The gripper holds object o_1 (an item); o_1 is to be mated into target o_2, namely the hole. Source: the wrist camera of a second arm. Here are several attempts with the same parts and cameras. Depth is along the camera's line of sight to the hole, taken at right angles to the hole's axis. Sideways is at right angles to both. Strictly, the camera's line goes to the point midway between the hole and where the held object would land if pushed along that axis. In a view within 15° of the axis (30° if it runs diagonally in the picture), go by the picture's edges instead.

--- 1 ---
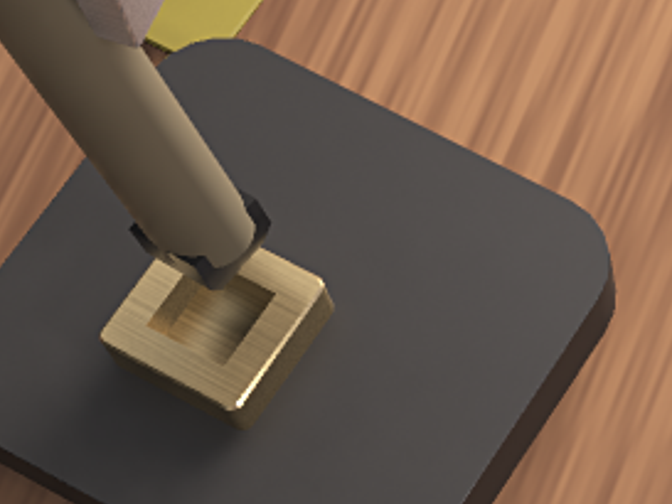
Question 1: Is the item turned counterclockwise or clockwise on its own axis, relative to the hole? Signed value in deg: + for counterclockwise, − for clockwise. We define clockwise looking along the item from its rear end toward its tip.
-6
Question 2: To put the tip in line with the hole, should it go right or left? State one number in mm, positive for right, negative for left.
-4.7
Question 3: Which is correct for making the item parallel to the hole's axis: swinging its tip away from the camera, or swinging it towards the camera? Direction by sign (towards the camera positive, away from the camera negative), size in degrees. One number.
-10
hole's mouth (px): [211, 309]
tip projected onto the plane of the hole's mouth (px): [232, 277]

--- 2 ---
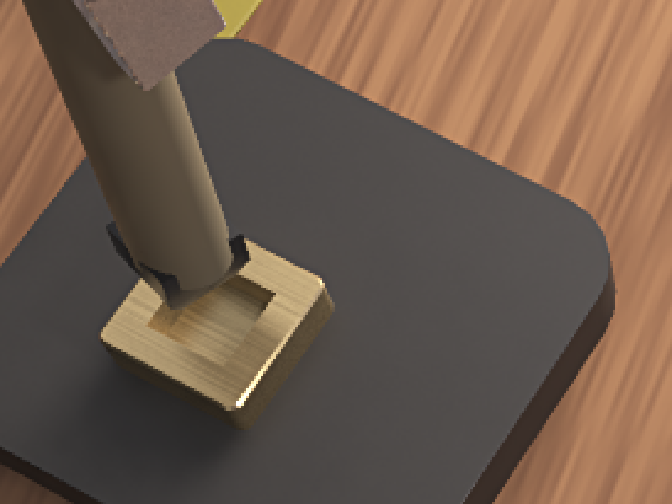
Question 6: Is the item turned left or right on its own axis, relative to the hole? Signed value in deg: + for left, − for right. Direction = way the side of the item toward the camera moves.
18
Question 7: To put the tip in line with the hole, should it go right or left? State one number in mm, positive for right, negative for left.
0.0
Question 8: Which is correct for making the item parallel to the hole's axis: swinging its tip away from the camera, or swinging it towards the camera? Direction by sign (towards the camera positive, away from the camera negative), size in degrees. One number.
-6
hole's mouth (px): [211, 309]
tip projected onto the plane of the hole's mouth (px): [210, 309]

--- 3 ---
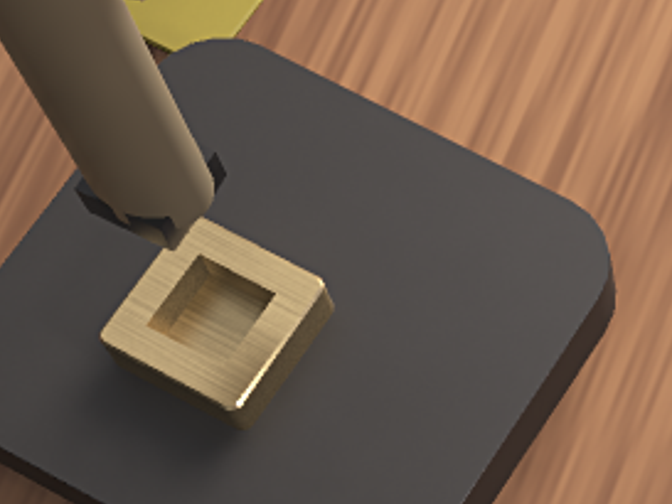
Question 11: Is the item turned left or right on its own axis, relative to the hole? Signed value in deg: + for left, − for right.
-2
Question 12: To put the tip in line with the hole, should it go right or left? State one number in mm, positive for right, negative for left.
-1.4
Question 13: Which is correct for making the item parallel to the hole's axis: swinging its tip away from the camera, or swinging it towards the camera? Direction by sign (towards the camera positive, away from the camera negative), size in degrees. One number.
0
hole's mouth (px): [211, 309]
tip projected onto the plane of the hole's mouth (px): [217, 299]

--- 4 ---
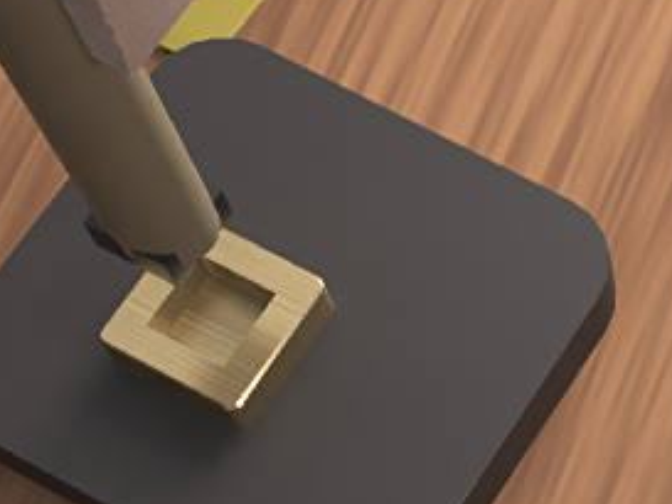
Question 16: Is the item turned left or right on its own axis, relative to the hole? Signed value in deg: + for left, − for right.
0
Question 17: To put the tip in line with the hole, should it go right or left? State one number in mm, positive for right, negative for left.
0.0
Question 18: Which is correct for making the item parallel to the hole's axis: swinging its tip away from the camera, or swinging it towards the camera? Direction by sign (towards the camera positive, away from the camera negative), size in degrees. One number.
0
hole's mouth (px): [211, 309]
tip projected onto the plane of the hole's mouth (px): [211, 309]

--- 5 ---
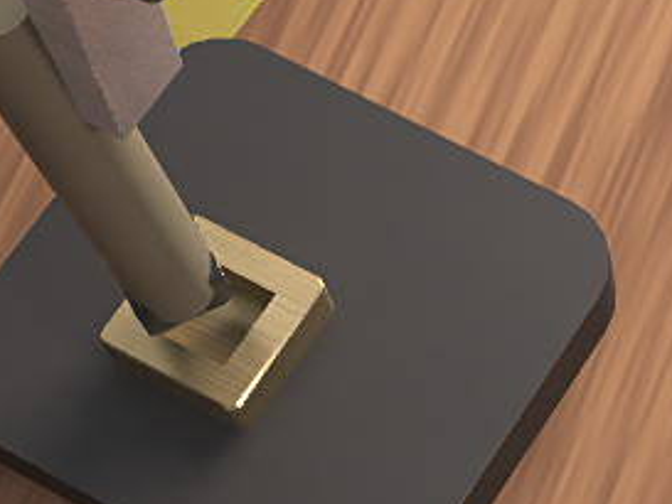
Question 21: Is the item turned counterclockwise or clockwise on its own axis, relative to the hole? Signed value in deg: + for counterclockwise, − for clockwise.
-32
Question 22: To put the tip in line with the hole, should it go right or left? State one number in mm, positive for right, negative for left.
2.2
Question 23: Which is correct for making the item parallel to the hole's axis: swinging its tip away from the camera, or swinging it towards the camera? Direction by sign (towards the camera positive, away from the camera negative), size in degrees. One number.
-2
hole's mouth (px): [211, 309]
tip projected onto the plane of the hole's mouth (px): [189, 304]

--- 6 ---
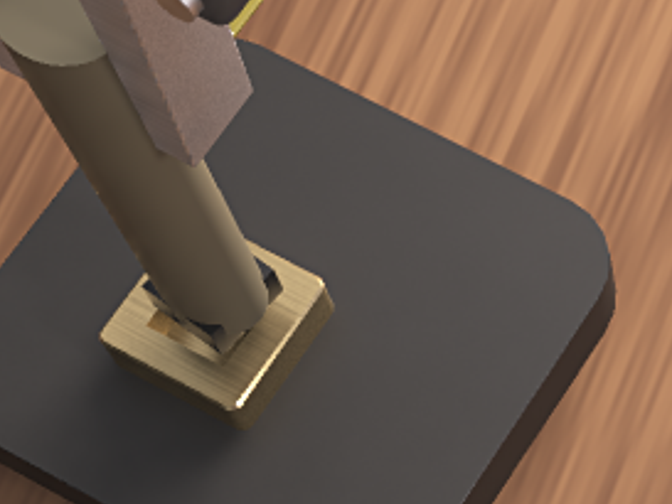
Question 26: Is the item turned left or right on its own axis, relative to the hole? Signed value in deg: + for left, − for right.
8
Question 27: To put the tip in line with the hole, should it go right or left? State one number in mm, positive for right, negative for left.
-1.7
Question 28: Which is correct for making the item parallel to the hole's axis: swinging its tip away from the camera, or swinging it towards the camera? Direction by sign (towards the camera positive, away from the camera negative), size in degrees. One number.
0
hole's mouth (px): [211, 309]
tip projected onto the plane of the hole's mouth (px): [228, 314]

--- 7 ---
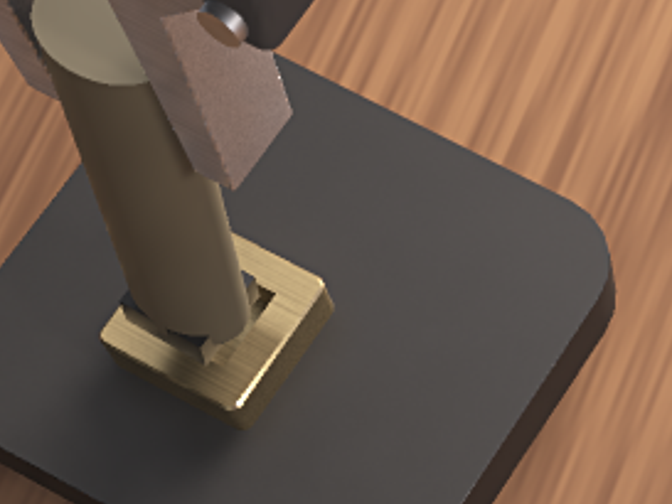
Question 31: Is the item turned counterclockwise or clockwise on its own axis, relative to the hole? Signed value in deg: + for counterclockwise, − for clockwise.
0
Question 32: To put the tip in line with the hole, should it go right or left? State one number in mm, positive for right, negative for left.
2.3
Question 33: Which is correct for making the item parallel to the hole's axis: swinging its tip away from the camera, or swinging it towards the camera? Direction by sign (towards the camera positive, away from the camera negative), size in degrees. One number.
4
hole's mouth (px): [211, 309]
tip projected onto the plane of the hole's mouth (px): [203, 330]

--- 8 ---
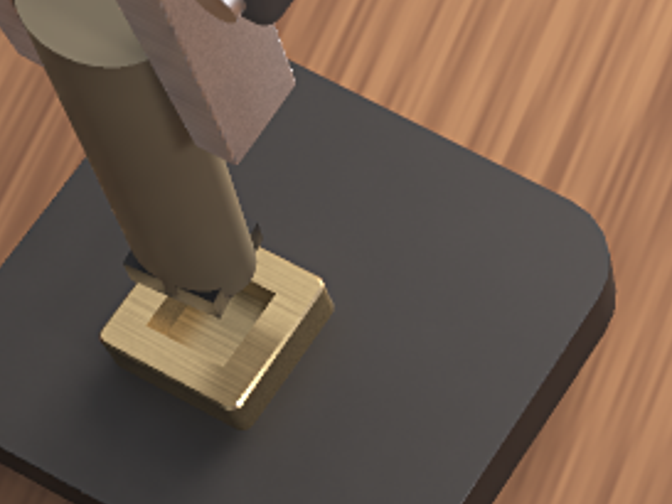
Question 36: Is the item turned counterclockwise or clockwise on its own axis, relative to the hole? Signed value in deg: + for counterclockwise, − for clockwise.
7
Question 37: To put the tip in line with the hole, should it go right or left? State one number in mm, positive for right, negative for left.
-1.5
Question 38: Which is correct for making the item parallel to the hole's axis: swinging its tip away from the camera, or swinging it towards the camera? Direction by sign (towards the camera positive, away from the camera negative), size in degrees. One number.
9
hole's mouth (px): [211, 309]
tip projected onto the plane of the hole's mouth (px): [227, 315]
